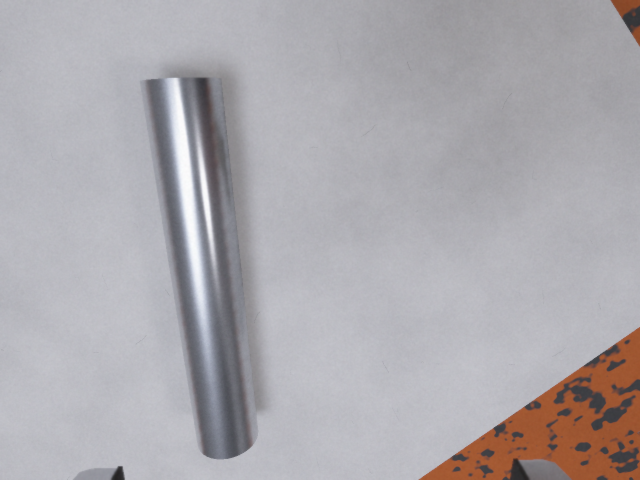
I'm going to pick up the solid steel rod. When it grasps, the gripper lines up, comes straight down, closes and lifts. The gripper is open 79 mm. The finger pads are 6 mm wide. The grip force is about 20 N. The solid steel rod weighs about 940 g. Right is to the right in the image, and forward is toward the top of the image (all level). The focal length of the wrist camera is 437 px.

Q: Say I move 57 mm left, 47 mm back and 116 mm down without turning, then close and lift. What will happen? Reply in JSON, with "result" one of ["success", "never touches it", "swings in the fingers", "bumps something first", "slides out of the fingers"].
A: {"result": "swings in the fingers"}

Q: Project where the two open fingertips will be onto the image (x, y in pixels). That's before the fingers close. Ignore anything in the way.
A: [118, 359] and [280, 356]

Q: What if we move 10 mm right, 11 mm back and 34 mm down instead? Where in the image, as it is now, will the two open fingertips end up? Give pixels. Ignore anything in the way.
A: [214, 407] and [488, 402]
